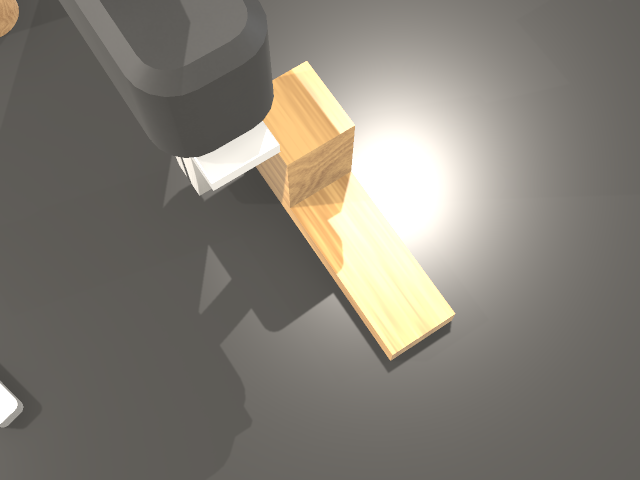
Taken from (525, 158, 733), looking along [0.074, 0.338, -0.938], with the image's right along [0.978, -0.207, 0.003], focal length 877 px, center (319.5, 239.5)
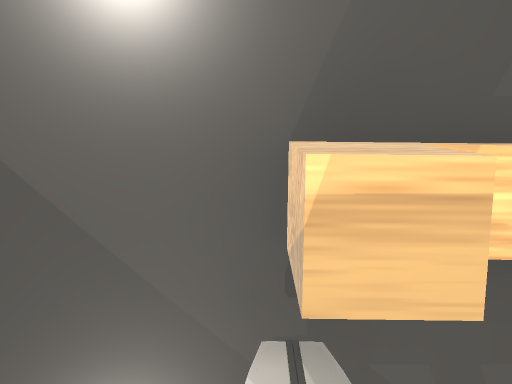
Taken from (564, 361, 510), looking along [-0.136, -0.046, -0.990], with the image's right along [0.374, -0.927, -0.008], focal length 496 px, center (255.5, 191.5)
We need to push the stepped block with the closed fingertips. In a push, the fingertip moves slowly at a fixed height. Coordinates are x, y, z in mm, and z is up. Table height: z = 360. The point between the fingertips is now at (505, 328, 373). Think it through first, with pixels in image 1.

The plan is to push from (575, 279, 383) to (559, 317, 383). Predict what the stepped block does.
Center of mass: (320, 180)
Path: (375, 240) to (319, 166)
Looking along the push, its line passes 3 mm right of the center of mass.
That leaves almost no lever to turn it.
Answer: It slides along with almost no turn.
